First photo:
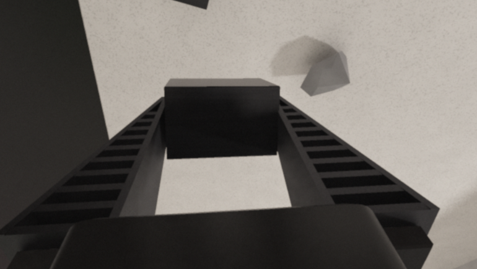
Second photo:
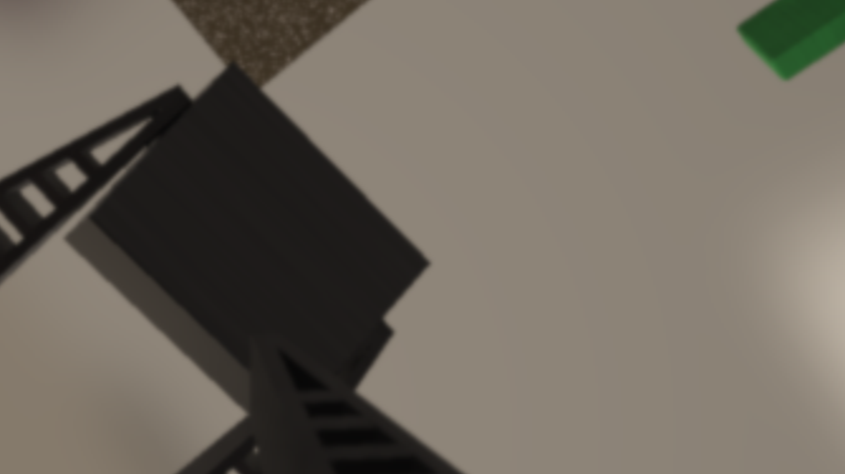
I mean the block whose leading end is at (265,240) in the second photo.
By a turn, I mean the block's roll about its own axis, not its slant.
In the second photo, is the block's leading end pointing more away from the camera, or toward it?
Toward
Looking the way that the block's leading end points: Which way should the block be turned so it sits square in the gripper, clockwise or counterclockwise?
Counterclockwise
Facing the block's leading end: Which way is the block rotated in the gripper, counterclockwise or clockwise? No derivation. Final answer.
Counterclockwise
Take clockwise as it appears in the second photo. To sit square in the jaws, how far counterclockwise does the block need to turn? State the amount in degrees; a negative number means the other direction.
-5
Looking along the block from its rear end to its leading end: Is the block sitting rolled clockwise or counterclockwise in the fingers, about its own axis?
Clockwise
